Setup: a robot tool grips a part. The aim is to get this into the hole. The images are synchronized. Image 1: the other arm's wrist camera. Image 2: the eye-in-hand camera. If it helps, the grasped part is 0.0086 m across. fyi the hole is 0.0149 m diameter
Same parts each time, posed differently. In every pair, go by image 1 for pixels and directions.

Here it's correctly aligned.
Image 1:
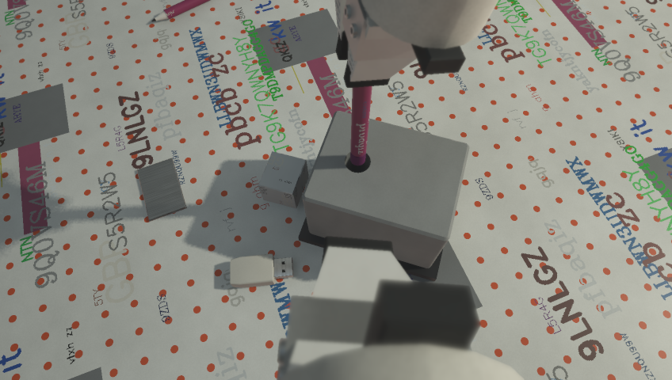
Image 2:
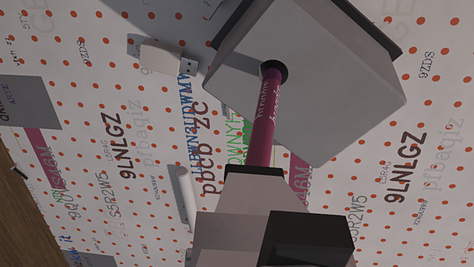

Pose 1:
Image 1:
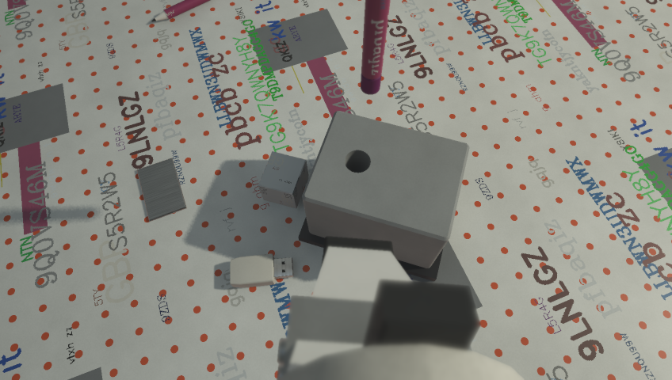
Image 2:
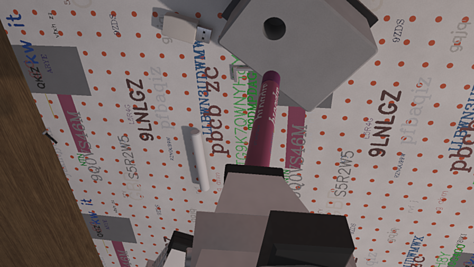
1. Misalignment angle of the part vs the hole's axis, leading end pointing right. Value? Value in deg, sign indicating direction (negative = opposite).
0
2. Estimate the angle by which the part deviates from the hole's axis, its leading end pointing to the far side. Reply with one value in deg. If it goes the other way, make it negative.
0
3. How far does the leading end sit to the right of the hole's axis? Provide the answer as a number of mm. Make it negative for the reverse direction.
3.5
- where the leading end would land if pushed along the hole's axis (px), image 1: [363, 160]
